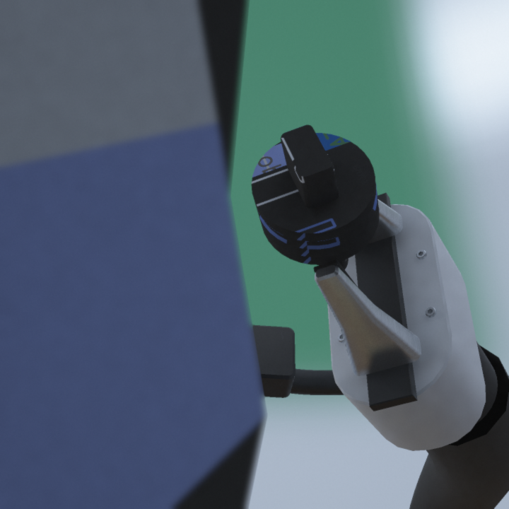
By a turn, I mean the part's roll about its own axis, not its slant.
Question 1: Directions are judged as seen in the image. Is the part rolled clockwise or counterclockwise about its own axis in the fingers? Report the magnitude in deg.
counterclockwise, 17°
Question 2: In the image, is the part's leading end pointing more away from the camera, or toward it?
toward
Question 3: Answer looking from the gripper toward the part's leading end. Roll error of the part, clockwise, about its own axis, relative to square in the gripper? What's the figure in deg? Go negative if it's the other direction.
17
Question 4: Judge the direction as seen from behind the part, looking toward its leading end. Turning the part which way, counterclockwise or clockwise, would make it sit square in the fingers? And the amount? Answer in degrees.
counterclockwise, 17°
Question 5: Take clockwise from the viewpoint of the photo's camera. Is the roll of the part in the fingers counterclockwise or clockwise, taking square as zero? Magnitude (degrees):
counterclockwise, 17°
